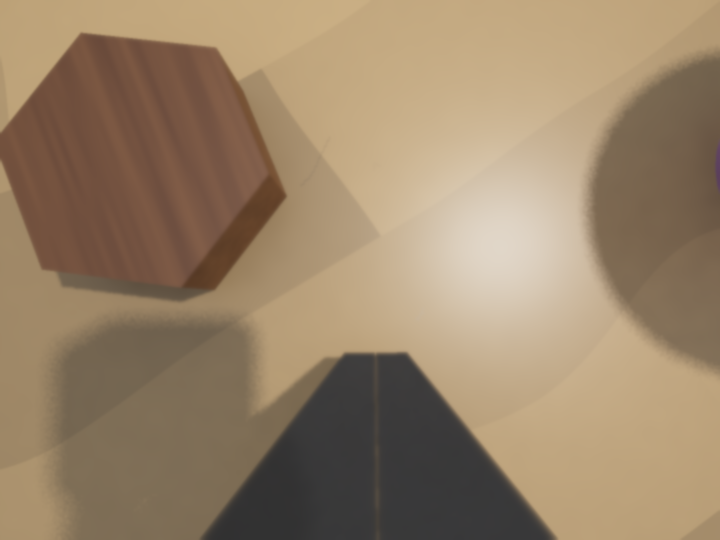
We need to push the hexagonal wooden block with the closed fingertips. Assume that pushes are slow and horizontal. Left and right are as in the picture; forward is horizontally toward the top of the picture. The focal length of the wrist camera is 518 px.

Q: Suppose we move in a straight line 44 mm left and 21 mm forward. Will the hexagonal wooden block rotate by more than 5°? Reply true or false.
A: true

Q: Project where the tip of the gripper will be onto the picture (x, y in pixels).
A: [166, 261]
